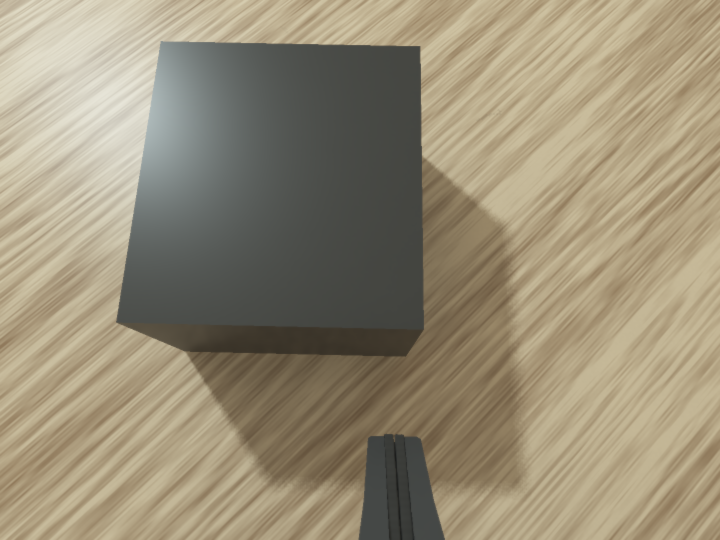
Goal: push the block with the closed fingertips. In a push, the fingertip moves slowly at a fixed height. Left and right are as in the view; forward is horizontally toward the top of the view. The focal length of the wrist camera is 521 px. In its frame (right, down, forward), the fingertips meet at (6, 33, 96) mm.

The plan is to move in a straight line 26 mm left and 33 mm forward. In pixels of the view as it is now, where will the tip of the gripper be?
(259, 278)

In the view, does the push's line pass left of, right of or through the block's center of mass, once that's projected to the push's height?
Left of it

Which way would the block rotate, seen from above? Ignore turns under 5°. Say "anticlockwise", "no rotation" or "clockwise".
clockwise
